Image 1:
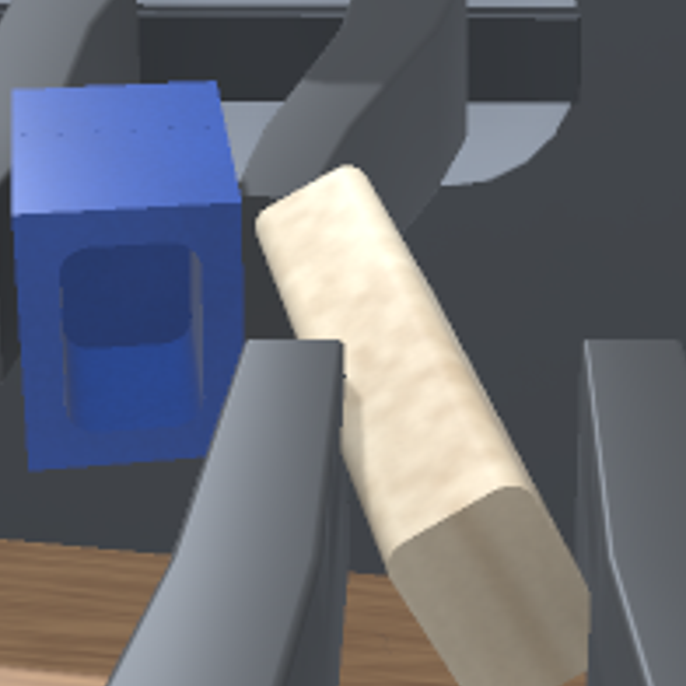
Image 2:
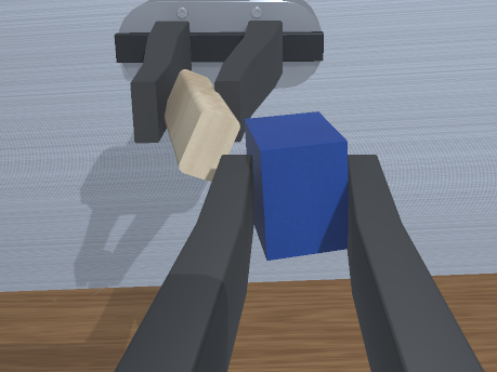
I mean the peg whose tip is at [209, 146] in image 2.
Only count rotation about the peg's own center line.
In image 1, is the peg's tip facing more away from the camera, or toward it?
away

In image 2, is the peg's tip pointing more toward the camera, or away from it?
toward

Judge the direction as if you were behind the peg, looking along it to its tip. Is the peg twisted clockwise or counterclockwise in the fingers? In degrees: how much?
counterclockwise, 26°
